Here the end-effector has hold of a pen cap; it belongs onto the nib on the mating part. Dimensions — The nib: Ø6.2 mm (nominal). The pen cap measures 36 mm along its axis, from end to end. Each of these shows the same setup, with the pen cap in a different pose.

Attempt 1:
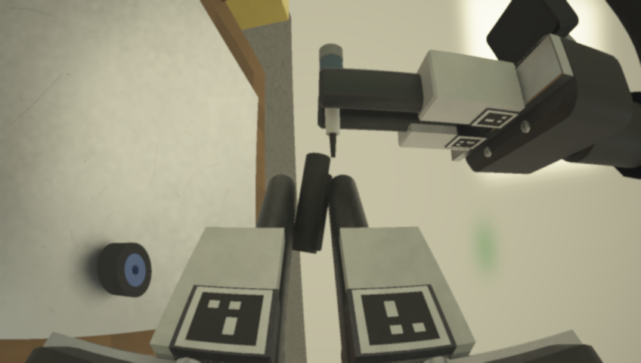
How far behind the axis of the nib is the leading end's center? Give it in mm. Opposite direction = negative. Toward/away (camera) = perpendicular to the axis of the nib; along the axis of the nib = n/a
-4
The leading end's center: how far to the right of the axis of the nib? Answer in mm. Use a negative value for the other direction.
-6

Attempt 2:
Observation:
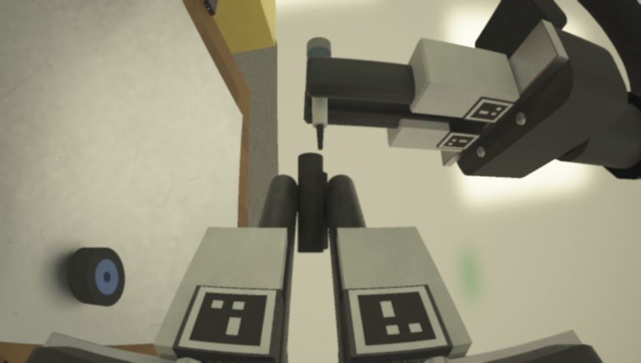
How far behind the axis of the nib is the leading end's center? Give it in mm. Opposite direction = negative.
5
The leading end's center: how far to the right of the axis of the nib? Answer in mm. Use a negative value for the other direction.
-4
